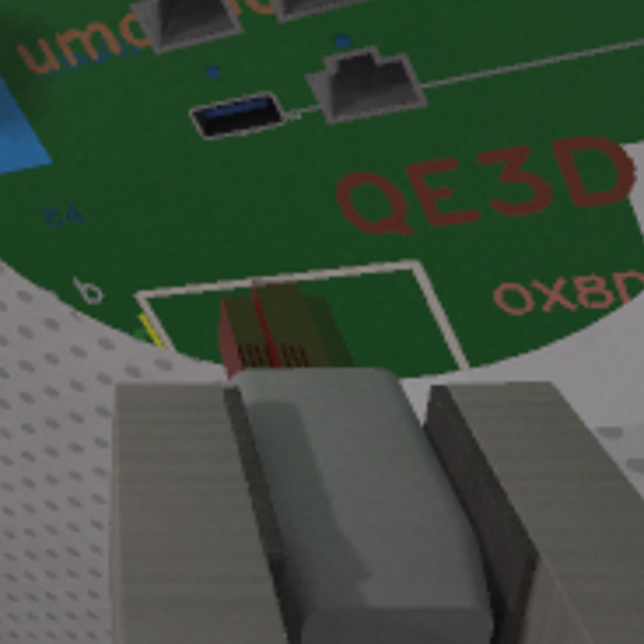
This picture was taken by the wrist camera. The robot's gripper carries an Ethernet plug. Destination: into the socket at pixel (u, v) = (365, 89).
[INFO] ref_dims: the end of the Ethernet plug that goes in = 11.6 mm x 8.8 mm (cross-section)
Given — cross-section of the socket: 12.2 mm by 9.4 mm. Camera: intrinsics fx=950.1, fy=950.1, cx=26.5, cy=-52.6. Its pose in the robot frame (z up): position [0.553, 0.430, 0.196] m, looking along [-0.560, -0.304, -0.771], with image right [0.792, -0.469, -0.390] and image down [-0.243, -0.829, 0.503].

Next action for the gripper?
Swing the Ethernet plug's tail end 20° left and 11° away from the camera, pivoting on its tip. Roll it 28° counterclockwise, as seen from its tail end. Move the Ethernet plug 8.4 mm right and 6.7 mm towards the camera. Then slide it straight in.
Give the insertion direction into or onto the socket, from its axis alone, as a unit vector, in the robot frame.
[-0.08, 0.00, -1.00]
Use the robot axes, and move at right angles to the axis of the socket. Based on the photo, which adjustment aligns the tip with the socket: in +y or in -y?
+y
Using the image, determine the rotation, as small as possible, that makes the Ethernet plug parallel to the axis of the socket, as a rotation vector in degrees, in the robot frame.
[1, -23, 0]
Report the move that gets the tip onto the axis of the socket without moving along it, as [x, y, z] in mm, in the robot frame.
[10.5, 2.5, -0.8]
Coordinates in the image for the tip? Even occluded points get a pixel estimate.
(270, 317)
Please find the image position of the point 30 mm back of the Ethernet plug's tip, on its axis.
(356, 562)
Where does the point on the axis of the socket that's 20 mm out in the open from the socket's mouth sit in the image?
(359, 188)
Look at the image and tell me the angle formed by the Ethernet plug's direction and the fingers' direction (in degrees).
0°
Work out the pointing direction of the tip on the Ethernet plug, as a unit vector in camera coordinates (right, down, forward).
[0.00, -0.32, 0.95]
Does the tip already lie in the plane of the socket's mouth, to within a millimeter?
No
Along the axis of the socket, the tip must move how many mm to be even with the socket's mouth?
36.5 mm
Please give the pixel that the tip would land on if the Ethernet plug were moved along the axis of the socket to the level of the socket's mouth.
(300, 117)
